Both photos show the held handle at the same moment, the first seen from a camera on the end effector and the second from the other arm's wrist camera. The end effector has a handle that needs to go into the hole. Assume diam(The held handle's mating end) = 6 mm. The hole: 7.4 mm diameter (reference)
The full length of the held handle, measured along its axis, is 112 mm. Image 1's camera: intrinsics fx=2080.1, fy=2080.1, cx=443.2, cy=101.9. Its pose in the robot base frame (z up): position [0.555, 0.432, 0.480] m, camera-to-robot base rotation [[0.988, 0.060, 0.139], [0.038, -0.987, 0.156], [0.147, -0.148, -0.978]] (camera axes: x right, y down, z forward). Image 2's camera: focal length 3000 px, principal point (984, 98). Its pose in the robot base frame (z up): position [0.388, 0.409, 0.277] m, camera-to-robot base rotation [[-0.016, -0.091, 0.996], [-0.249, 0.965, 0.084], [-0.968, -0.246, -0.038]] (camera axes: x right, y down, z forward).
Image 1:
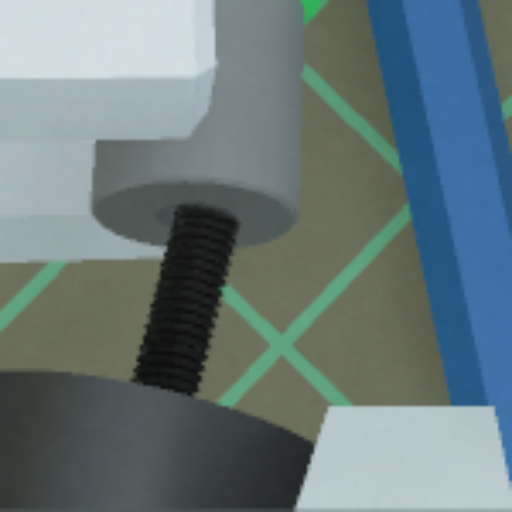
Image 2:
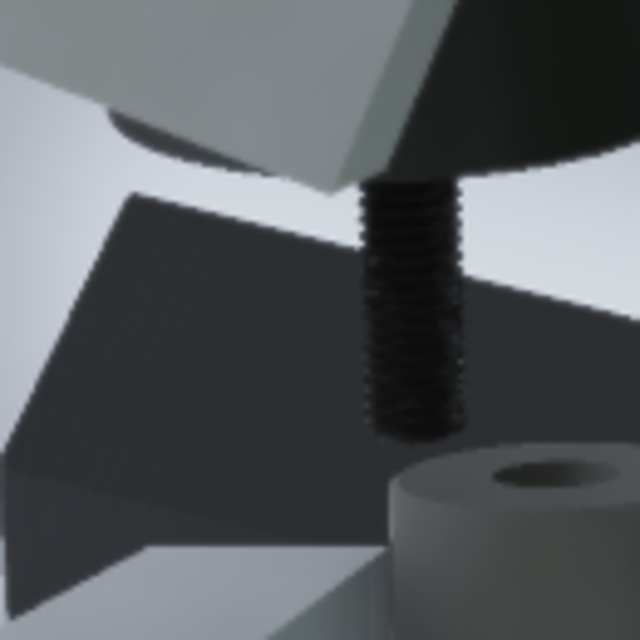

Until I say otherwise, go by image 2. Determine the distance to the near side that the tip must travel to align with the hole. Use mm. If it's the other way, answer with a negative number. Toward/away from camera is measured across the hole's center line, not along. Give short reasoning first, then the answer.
Image 2: tip at (416, 426), hole at (555, 474)
Image 1: tip at (208, 215), hole at (194, 217)
Let g be the gap along the axis, d the offset away from image 2's camera, and s the offset to the right in image 2
s ≈ -7.9 mm
In image 2 it looks 3.0 mm out along the axis: 0.98 g + 0.21 d = 3.0
In image 1 it looks 1.2 mm across the axis (right is positive): 0.99 d + 0.13 s = 1.2
Solving: g = 2.6 mm, d = 2.2 mm
=> 2.2

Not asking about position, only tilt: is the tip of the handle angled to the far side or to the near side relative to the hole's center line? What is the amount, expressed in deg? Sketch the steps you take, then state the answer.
If it were straight, the handle would be seen about 79° from end-on
It's seen about 68° from end-on
Its tail end leans 79 - 68 = 11° to the near side, so its tip points to the far side
=> Far side, 11 degrees

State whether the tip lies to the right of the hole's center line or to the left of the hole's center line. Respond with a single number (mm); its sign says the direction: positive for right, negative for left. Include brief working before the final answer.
Tip at (416, 426), hole at (555, 474)
Gap along the axis ≈ 2.7 mm
Pushed straight in, it lands at (417, 471)
Its miss has a component of 138.1 px left
Scale that way ≈ 17.52 px/mm
Offset = 138.1 / 17.52 = 7.9 mm
=> -7.9
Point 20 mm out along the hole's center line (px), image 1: (183, 432)
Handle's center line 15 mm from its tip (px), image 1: (167, 378)
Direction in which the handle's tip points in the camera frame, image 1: [0.19, -0.90, 0.39]
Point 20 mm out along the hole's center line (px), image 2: (550, 129)
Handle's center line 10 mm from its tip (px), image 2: (411, 263)
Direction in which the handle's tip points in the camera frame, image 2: [-0.02, 0.96, 0.27]
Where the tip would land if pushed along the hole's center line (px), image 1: (209, 186)
